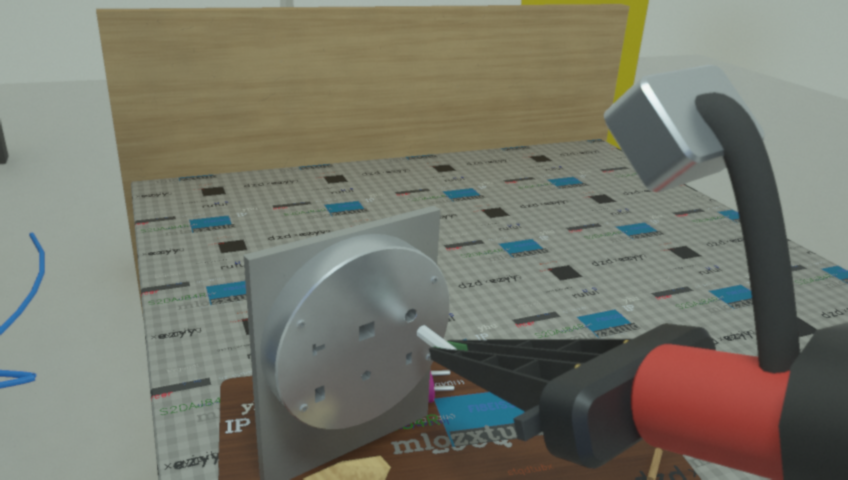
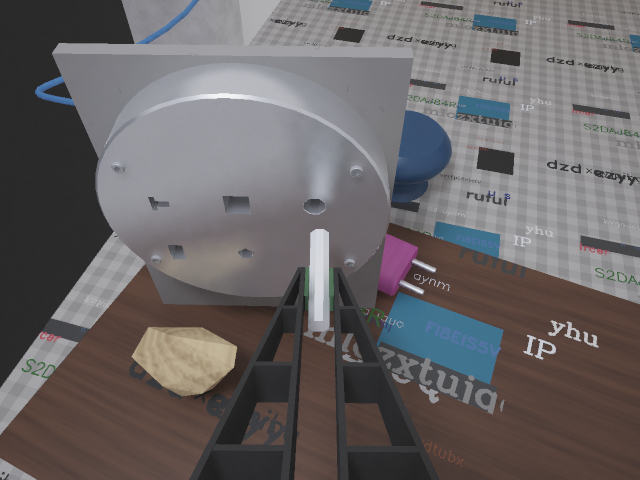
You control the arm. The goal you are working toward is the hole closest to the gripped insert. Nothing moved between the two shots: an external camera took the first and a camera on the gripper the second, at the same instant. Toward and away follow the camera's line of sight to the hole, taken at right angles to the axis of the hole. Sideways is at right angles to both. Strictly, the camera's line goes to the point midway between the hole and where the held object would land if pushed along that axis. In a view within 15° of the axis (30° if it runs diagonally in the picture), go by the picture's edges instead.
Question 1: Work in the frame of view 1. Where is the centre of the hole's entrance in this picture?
x=410, y=315

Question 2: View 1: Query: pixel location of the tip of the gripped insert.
x=422, y=331

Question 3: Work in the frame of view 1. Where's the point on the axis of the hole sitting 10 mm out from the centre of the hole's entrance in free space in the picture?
x=420, y=322

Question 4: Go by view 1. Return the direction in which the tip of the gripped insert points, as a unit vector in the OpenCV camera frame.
[-0.61, -0.37, 0.70]

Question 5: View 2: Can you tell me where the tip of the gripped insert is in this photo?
x=319, y=235

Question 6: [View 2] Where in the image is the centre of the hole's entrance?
x=314, y=206

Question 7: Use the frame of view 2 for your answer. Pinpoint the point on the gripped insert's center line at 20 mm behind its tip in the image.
x=319, y=273

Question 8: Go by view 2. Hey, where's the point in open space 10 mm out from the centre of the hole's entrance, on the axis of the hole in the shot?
x=313, y=224

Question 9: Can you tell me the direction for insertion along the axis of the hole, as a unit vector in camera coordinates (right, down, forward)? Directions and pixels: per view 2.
[0.02, -0.77, 0.64]

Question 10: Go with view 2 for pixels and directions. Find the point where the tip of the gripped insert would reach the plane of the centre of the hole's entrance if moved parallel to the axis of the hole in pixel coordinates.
x=320, y=219

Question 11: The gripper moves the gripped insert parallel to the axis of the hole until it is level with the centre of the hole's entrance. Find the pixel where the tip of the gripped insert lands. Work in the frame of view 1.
x=413, y=324

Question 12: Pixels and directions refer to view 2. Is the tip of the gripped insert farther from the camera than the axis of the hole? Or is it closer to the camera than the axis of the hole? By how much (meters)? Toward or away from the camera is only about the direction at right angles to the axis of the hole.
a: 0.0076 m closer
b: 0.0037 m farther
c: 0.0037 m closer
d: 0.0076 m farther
d

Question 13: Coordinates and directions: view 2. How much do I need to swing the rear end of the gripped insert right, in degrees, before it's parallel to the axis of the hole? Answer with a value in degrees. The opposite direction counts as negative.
-1
